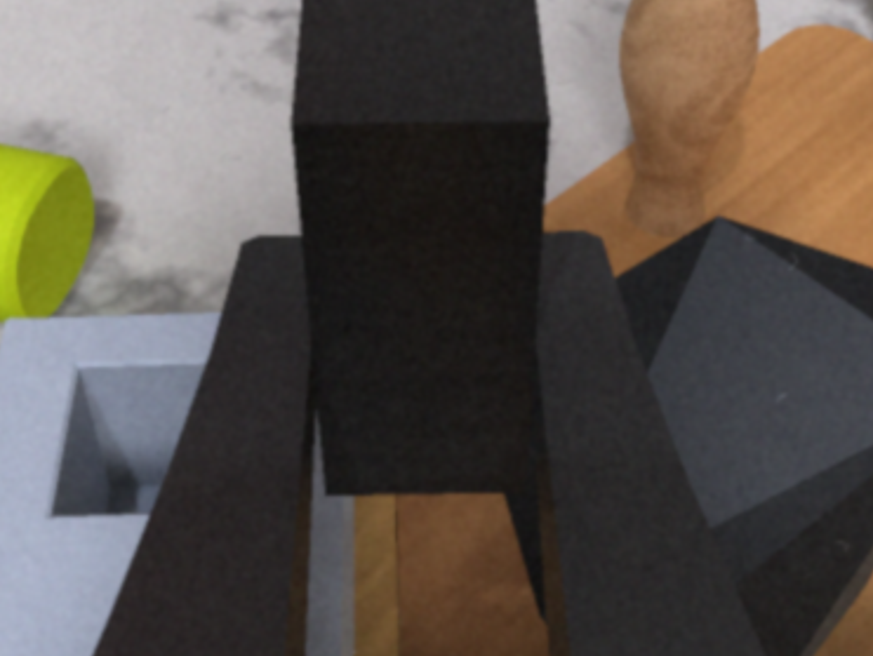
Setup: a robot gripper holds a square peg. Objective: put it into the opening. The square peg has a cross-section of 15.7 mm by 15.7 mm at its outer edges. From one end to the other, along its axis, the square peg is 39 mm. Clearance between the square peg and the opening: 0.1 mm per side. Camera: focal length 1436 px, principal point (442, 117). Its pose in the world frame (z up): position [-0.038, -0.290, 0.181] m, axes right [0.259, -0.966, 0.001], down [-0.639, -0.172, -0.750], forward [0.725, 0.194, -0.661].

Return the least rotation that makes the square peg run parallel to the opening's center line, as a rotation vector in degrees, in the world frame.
[0, 0, 0]
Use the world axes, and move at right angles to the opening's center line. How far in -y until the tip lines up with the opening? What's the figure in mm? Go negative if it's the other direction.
-24.3
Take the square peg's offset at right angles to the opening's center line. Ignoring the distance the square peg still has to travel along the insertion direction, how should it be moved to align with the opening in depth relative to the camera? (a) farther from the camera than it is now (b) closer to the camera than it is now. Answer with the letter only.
a
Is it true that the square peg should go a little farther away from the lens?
Yes
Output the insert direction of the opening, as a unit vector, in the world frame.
[0.00, 0.00, -1.00]
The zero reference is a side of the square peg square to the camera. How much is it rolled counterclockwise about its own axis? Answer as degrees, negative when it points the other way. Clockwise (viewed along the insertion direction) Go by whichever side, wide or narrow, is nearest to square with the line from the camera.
0.0
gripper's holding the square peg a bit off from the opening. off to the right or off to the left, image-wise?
to the right
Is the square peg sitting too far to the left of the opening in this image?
No
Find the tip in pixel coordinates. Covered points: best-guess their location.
(424, 412)
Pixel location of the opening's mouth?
(155, 433)
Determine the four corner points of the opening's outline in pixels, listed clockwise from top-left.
(78, 364), (250, 359), (239, 507), (49, 514)
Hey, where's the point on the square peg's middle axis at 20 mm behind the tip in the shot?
(422, 245)
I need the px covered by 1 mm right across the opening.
11.5
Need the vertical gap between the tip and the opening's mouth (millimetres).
8.7
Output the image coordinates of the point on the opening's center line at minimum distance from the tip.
(141, 371)
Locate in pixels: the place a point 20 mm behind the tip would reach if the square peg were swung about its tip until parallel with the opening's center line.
(422, 245)
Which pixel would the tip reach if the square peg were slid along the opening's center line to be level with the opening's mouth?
(425, 474)
